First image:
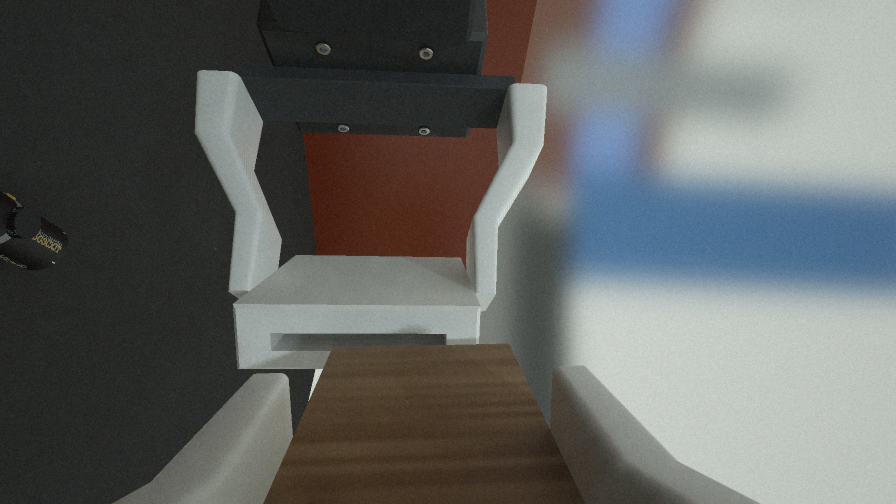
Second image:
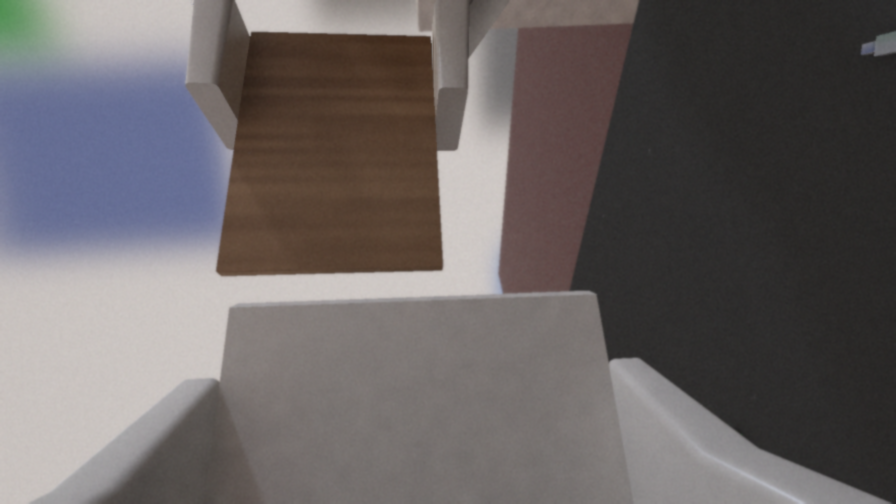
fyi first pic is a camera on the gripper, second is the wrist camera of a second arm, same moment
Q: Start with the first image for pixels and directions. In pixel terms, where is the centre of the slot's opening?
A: (359,342)

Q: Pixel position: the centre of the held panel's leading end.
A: (421,350)

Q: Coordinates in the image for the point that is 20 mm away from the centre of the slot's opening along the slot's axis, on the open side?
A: (347,378)

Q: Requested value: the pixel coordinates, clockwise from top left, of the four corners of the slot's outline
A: (270,333), (446,333), (446,351), (271,351)

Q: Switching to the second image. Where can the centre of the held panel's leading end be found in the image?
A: (333,271)

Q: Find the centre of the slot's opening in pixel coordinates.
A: (417,309)

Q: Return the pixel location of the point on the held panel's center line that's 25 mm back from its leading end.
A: (337,165)

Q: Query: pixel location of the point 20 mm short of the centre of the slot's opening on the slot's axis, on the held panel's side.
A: (414,218)

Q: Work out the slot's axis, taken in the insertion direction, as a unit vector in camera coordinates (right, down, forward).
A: [0.05, 0.93, -0.36]

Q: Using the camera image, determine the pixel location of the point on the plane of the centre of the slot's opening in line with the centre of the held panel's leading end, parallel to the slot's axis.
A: (331,310)

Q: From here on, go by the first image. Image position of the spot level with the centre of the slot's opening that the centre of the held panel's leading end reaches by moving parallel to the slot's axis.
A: (421,337)

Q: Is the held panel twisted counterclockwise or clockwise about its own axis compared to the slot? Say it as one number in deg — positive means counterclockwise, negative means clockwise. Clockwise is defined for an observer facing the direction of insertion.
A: 2

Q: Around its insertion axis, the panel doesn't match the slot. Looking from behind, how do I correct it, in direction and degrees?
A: Clockwise by 2°

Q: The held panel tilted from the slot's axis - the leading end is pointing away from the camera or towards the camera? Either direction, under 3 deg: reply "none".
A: none

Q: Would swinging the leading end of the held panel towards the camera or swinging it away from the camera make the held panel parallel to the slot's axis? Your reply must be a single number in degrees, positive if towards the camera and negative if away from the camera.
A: -1

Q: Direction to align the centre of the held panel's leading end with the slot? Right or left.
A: Left

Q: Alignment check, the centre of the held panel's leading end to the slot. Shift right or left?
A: Left

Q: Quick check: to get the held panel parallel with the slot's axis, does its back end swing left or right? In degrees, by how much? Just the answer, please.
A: 0 deg

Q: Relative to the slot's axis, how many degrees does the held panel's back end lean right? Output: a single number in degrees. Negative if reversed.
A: 0

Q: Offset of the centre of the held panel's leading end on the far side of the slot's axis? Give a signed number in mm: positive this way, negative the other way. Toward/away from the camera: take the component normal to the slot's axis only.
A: -3.7

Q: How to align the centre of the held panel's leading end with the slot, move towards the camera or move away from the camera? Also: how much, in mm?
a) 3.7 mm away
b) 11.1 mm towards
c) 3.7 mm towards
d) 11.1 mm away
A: a

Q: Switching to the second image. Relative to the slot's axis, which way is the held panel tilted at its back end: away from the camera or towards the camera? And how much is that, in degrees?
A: 1 deg away
